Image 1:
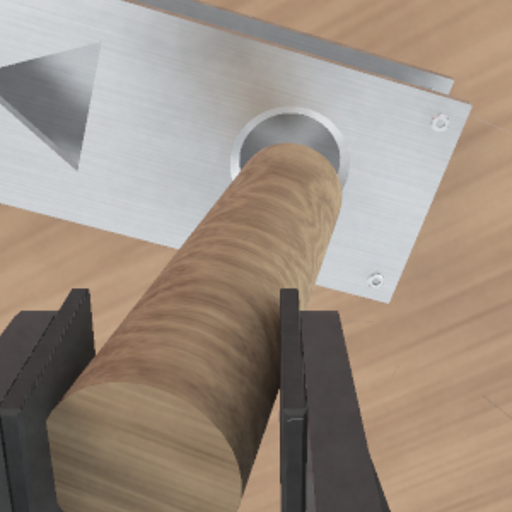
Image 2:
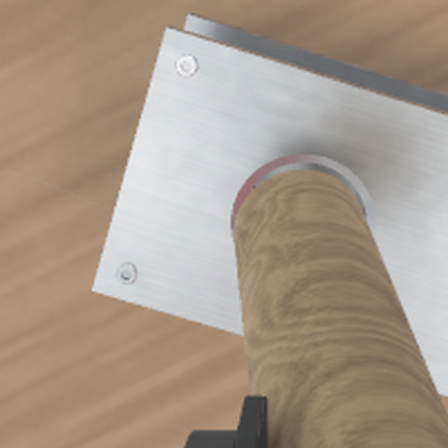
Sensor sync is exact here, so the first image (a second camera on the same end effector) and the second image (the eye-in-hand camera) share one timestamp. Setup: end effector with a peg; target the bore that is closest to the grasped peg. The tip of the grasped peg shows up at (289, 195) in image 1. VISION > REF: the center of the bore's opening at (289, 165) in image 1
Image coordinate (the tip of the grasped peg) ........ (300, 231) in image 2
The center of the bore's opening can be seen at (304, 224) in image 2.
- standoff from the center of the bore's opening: 11 mm
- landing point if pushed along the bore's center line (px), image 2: (305, 212)
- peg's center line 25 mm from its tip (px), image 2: (316, 294)
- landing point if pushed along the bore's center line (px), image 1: (288, 175)
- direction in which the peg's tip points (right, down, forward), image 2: [-0.19, -0.26, 0.95]

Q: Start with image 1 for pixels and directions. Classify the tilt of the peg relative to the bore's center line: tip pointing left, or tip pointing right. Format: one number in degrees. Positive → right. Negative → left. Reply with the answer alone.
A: 10
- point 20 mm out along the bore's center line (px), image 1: (291, 200)
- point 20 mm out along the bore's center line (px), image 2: (293, 261)
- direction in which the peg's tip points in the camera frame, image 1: [0.19, -0.41, 0.89]

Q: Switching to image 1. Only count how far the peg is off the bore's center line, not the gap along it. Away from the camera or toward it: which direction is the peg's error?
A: Away from the camera.

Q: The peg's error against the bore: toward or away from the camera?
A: Away

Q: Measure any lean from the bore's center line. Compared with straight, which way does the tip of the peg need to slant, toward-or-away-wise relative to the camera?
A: Toward the camera

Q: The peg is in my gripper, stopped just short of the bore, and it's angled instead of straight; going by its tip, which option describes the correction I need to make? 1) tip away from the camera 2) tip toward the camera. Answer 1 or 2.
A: 2

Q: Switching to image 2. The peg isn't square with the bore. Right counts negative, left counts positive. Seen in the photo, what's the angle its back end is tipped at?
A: -12°

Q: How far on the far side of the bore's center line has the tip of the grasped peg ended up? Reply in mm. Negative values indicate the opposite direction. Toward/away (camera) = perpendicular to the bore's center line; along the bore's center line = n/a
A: -2

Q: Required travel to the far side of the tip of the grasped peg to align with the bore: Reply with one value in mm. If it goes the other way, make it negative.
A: 2
